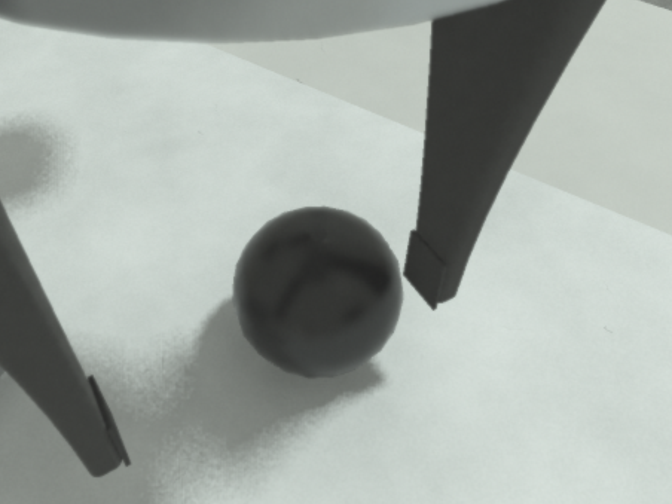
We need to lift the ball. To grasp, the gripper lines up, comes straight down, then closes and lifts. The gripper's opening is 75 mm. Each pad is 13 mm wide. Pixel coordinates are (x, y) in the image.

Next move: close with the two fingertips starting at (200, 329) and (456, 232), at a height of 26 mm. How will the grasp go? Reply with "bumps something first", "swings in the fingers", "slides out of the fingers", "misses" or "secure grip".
secure grip
